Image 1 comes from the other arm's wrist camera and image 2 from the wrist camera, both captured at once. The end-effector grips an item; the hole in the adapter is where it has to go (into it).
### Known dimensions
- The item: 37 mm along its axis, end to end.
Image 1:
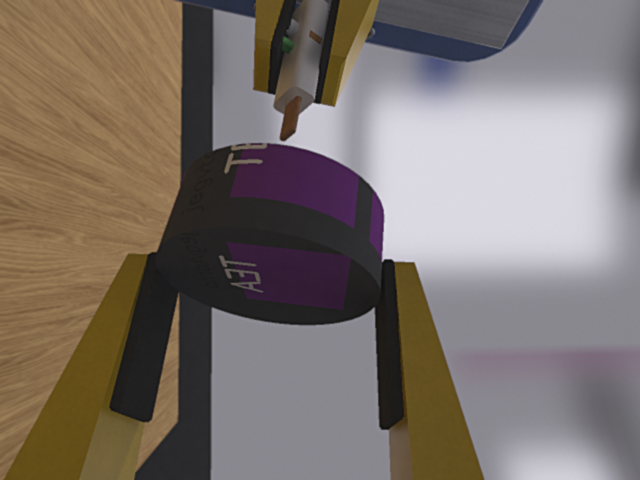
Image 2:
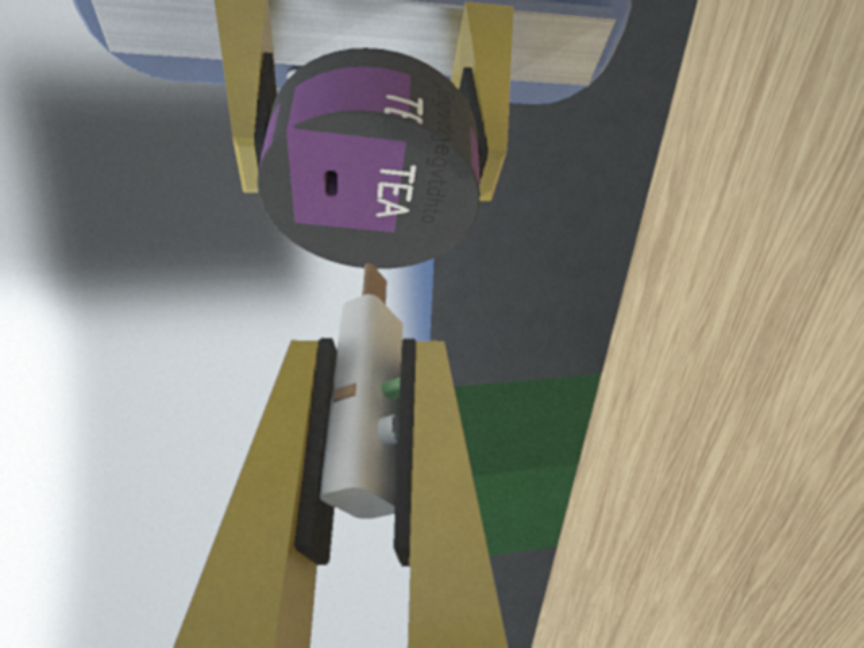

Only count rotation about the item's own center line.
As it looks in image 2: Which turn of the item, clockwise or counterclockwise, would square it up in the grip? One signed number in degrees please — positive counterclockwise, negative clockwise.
-29
